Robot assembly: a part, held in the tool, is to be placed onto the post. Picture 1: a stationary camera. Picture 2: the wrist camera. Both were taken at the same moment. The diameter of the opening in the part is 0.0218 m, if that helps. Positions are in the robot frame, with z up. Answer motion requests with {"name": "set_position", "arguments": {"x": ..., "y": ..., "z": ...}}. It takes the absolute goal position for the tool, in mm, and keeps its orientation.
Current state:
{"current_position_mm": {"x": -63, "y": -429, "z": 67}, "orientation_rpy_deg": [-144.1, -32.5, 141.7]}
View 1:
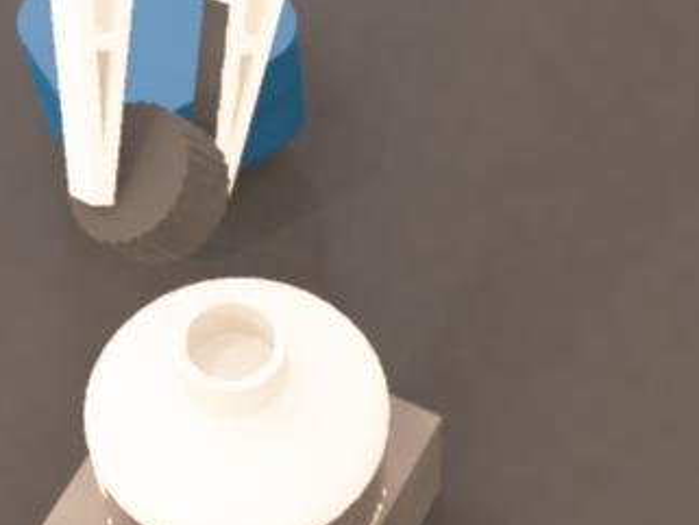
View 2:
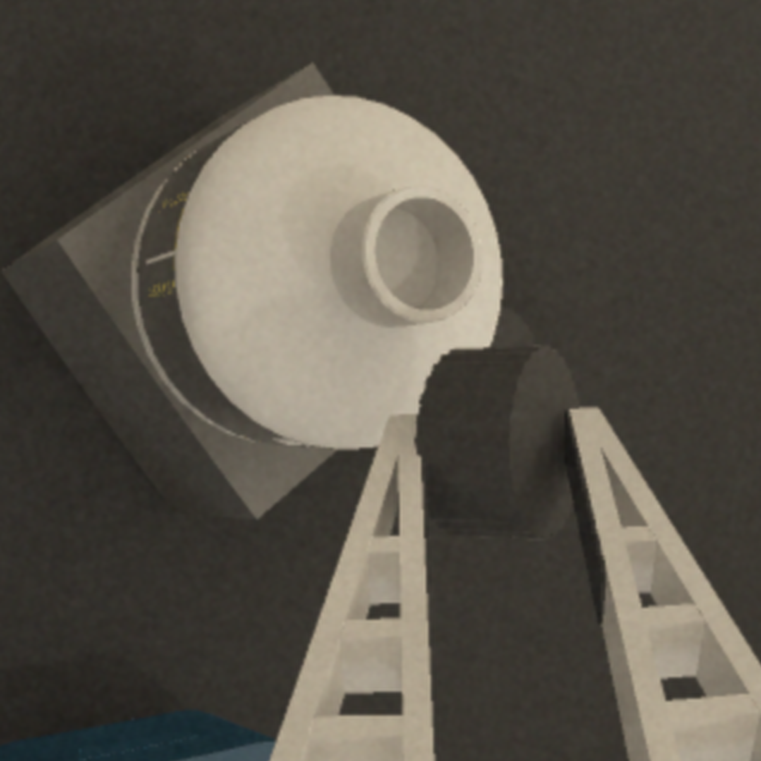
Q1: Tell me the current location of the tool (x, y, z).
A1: {"x": -63, "y": -429, "z": 67}
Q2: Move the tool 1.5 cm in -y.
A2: {"name": "set_position", "arguments": {"x": -63, "y": -444, "z": 67}}
